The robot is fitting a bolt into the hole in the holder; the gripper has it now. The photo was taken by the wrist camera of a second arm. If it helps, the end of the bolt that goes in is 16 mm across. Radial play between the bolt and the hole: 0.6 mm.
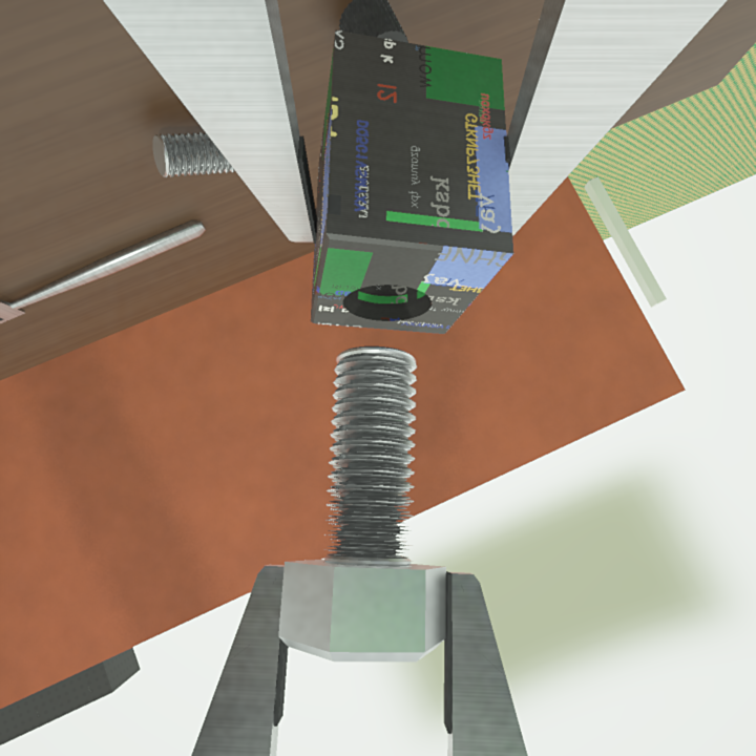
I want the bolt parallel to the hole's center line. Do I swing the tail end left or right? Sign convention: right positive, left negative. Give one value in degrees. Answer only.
+1
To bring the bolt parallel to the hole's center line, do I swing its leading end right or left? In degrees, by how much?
left, 1°
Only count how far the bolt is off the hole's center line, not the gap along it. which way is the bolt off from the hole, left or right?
left
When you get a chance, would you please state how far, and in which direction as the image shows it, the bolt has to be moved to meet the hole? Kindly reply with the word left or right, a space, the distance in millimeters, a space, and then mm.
right 2.1 mm
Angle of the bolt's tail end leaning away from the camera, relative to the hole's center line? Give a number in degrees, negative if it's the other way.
0
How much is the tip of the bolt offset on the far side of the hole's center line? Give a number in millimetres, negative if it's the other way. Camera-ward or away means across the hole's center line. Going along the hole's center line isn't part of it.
+3.9
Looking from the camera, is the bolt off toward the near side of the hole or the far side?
Far side
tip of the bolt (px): (376, 358)
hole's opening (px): (387, 304)
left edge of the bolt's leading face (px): (339, 357)
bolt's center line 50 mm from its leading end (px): (364, 638)
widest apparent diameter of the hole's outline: 89 px
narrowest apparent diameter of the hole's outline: 36 px
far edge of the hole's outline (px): (386, 321)
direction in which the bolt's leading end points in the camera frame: [0.04, -0.96, 0.28]
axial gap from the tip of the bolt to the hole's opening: 9.7 mm
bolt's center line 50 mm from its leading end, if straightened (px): (371, 638)
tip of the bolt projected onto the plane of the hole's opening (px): (376, 312)
